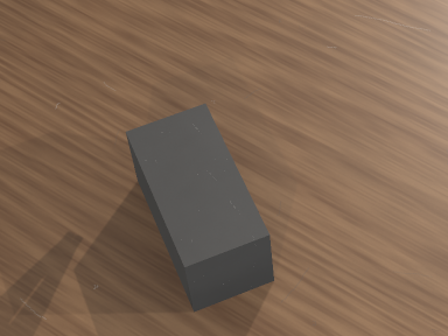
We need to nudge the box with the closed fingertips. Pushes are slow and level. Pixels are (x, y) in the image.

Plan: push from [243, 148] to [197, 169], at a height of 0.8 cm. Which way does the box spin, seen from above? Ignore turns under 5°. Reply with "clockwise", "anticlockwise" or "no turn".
anticlockwise
